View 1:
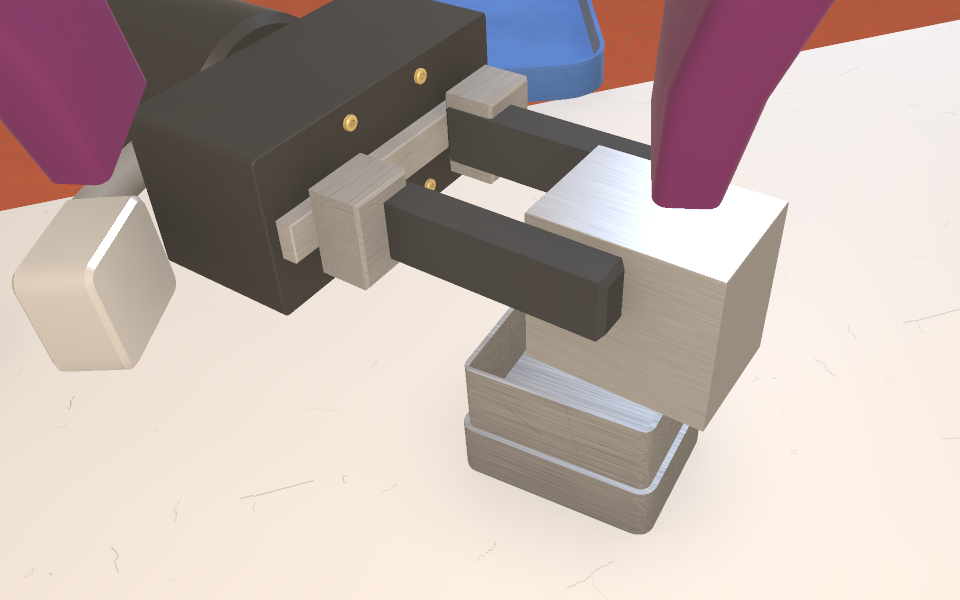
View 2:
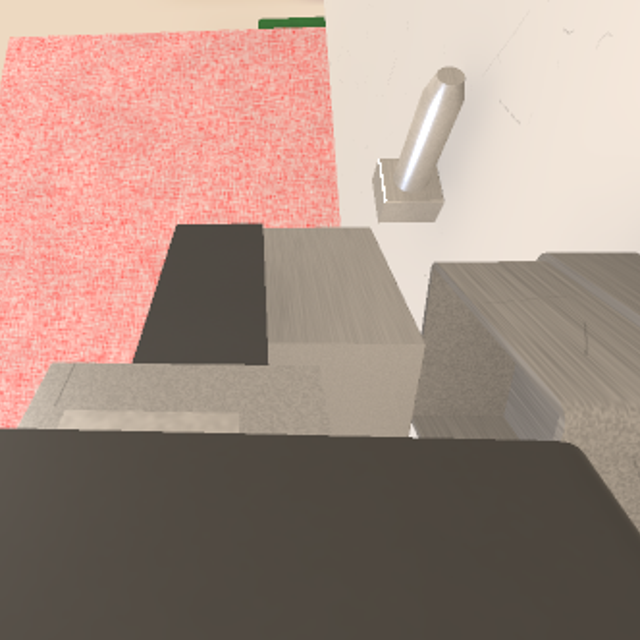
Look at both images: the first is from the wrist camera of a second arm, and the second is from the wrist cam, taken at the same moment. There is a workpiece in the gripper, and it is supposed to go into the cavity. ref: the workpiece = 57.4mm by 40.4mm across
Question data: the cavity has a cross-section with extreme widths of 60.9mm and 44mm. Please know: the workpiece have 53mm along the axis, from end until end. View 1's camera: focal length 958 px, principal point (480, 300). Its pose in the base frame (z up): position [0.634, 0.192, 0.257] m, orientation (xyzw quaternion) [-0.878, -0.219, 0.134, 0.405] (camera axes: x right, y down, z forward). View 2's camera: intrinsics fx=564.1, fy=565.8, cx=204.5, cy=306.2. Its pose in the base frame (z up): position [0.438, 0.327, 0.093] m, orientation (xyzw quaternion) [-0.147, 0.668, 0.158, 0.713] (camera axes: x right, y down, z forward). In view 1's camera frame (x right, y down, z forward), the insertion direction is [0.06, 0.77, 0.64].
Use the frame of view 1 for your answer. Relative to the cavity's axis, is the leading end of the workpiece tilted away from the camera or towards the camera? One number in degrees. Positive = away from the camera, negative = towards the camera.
0

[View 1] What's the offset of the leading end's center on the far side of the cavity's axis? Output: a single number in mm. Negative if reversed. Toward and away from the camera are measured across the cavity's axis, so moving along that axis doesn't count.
-12

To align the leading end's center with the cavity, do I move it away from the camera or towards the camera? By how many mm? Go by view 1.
Away, 12 mm

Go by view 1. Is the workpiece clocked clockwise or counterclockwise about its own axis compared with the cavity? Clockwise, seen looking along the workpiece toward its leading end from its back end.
Clockwise

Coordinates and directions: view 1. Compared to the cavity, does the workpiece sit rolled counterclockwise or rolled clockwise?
Clockwise

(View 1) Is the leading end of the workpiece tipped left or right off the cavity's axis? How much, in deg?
Left, 1°

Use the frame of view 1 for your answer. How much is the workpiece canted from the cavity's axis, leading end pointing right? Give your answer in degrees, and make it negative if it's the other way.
-1

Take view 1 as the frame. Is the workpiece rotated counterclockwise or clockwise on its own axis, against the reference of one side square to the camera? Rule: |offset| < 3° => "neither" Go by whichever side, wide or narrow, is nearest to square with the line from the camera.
Clockwise

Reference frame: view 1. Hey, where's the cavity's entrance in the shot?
(584, 352)

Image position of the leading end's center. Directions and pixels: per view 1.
(642, 351)

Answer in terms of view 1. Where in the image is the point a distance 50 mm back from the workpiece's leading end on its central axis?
(655, 215)

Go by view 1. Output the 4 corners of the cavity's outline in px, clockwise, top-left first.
(531, 287), (699, 338), (647, 429), (468, 366)

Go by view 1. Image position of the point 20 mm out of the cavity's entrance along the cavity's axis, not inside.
(585, 304)

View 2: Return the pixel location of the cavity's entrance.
(463, 415)

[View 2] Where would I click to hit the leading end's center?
(382, 348)

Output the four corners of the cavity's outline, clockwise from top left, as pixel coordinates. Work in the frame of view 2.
(433, 267), (559, 414), (503, 615), (411, 415)

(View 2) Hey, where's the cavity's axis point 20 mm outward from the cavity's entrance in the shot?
(367, 414)

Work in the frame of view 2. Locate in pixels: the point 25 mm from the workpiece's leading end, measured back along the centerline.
(280, 347)

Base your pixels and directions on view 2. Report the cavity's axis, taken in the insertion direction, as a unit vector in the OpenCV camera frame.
[1.00, 0.00, -0.07]

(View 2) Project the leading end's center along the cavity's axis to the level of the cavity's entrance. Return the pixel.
(435, 348)

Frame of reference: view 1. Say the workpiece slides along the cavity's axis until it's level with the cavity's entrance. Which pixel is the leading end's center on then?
(640, 381)
